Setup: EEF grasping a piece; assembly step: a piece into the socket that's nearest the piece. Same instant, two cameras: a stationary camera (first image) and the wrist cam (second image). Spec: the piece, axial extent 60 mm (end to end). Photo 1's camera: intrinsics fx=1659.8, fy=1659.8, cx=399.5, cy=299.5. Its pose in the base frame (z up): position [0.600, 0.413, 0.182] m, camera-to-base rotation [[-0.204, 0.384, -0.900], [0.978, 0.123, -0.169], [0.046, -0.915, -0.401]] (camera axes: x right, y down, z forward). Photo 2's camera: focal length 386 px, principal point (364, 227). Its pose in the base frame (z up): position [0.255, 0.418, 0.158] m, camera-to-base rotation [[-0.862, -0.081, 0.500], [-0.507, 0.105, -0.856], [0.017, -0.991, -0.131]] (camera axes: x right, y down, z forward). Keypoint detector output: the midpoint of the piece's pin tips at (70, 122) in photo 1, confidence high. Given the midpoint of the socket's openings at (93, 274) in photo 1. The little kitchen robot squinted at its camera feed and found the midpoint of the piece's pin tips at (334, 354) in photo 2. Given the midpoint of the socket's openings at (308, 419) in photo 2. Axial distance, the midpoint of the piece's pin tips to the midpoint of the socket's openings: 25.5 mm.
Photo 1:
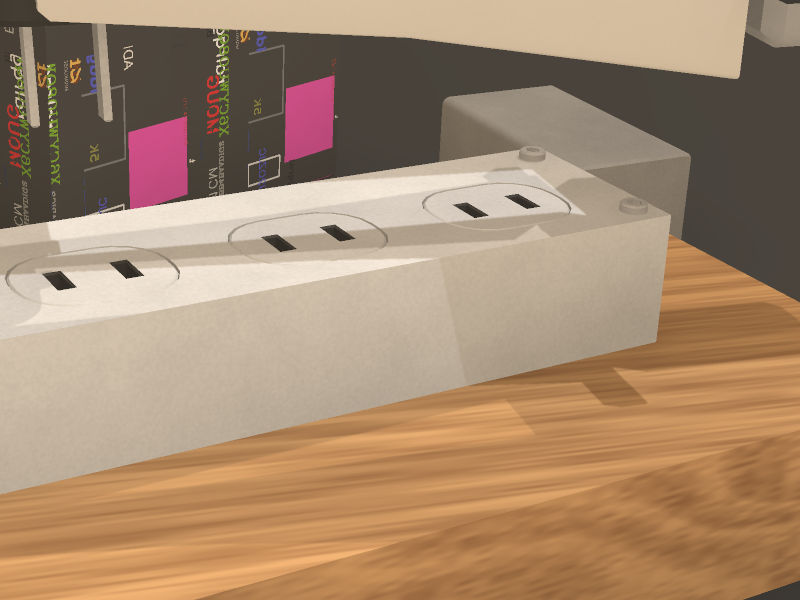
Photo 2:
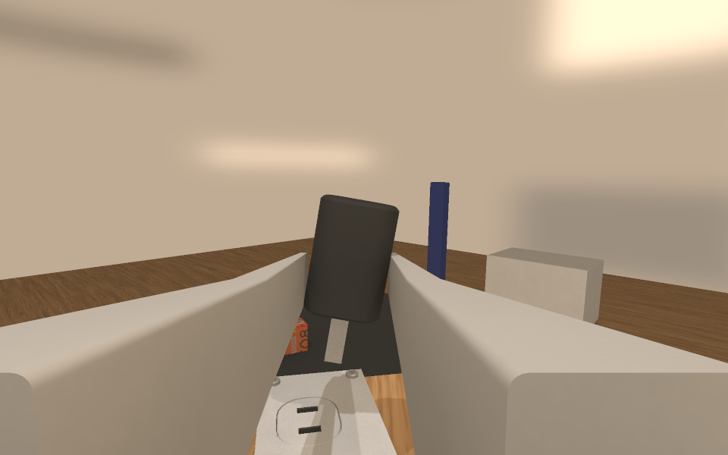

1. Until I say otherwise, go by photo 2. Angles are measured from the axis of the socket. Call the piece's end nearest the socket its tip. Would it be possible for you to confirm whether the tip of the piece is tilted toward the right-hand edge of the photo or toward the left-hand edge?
It is tilted toward the left-hand edge.
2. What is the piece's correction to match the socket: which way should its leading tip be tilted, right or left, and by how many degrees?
Right, 9 degrees
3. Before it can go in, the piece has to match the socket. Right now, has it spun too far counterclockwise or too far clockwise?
clockwise
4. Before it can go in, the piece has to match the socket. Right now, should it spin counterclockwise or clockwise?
counterclockwise
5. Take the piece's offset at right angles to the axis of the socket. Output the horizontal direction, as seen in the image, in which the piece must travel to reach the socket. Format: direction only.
left
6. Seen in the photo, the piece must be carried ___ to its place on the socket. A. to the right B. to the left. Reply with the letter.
B
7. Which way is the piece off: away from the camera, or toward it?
away
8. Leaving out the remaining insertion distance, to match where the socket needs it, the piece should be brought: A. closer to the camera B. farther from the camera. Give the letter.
A
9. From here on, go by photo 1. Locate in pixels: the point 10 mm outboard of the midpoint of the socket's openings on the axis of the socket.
(91, 222)
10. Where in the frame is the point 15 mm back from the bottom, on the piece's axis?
(63, 37)
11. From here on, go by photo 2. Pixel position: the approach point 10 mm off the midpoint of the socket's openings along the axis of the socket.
(308, 395)
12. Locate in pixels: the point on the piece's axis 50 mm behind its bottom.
(356, 226)
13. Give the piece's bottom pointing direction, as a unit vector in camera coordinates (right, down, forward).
[-0.17, 0.98, 0.11]
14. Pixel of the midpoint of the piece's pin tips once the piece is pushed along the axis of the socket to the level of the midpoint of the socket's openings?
(333, 416)
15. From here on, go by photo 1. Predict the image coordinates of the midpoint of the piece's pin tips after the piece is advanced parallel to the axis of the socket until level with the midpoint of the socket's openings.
(74, 255)
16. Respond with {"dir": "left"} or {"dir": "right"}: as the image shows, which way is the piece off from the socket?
{"dir": "left"}
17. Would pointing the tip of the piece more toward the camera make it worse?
Yes
